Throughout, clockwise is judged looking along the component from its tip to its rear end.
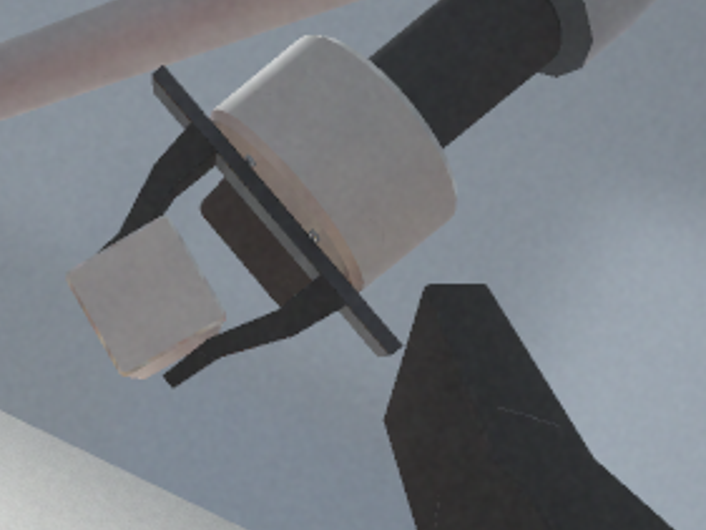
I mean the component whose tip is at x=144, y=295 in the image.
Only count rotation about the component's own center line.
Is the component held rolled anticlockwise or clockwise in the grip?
Clockwise

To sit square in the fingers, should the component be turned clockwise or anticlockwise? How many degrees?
9 deg anticlockwise
